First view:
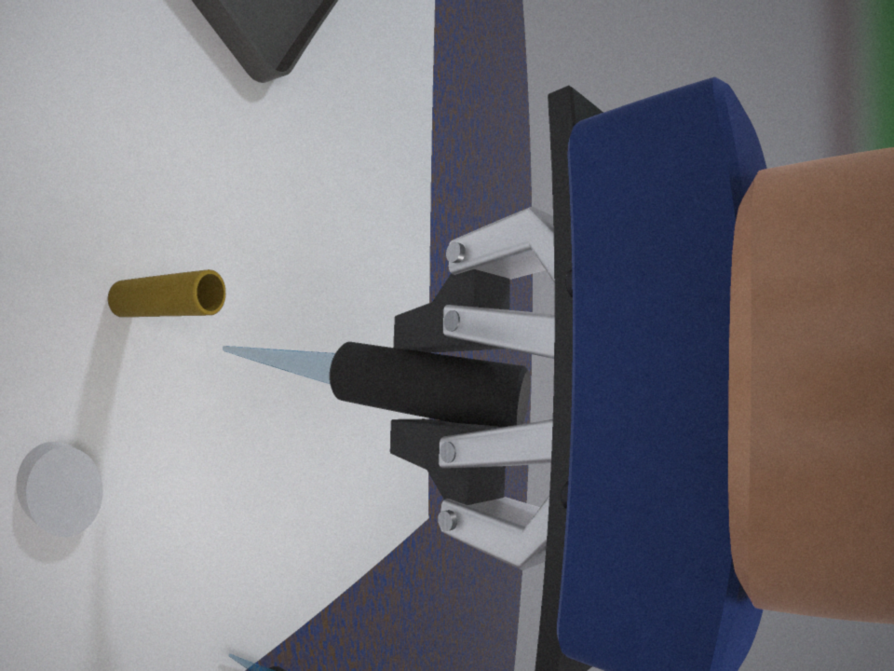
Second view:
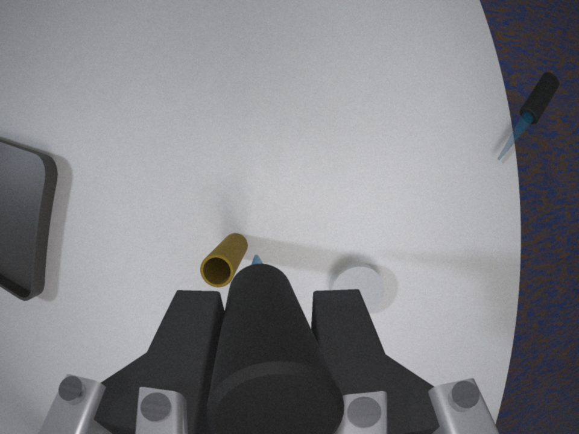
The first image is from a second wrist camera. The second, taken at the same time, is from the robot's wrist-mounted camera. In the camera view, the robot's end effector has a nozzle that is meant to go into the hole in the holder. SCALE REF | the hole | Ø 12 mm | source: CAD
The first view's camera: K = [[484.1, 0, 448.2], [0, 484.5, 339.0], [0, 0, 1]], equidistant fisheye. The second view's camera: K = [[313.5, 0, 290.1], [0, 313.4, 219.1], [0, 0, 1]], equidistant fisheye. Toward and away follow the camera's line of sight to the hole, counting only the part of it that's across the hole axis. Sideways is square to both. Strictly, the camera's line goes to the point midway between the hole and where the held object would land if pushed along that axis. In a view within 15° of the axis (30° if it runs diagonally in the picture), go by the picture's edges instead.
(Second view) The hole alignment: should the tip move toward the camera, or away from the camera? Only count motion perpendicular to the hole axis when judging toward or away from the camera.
Away

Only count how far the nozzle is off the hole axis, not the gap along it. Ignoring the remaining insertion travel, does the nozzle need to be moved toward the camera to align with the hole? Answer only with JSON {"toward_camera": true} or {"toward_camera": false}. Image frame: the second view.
{"toward_camera": false}

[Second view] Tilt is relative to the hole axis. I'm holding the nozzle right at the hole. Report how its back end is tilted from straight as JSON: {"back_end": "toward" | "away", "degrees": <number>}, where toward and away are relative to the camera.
{"back_end": "toward", "degrees": 4}

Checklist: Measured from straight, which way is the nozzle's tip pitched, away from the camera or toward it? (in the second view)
The tip is pitched 4° away from the camera.

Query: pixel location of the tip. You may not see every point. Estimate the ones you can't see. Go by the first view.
(224, 348)

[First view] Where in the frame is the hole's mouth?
(210, 292)

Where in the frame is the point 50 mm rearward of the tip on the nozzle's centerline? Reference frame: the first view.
(352, 372)

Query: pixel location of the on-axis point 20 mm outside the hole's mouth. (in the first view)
(254, 289)

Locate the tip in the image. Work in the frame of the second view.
(256, 256)

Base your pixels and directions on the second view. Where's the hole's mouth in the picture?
(216, 271)

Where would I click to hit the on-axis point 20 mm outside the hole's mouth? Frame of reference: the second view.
(206, 286)

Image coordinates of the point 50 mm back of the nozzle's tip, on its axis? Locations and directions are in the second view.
(260, 296)

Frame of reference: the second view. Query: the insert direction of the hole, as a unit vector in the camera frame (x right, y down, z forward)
[-0.03, -0.11, 0.99]

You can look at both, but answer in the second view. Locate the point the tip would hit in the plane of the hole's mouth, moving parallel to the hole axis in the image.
(256, 255)

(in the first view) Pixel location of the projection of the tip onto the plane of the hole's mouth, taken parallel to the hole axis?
(219, 348)
